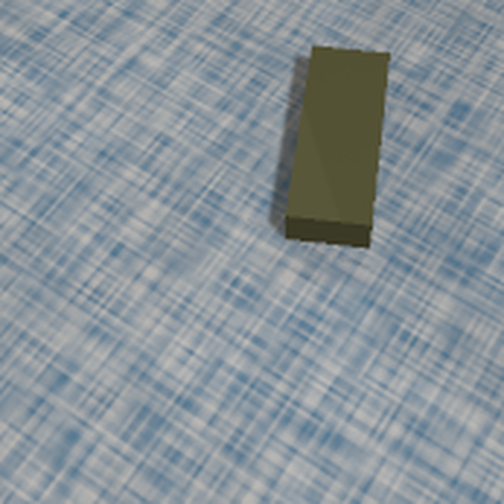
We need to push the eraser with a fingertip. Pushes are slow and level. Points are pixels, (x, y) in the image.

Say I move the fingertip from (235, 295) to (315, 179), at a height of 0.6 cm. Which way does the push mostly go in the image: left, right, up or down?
up

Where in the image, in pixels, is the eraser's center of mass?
(339, 143)

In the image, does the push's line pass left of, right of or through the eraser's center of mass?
Through it

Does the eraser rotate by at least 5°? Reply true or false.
false
